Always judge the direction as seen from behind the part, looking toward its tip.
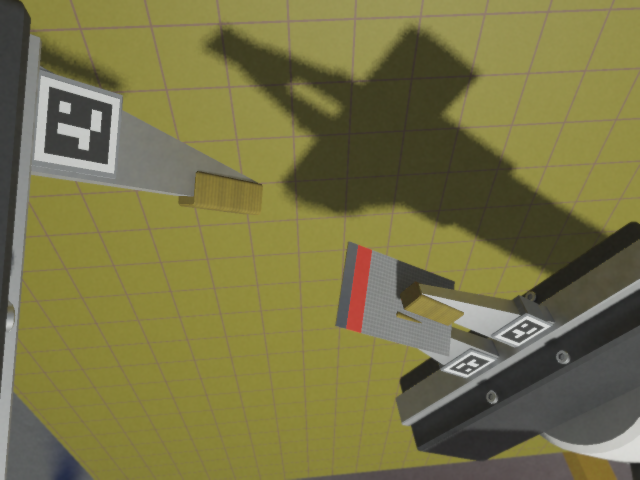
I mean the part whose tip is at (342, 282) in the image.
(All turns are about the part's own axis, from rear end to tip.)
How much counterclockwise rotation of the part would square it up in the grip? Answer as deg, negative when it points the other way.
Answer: -30

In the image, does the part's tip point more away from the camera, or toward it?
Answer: toward
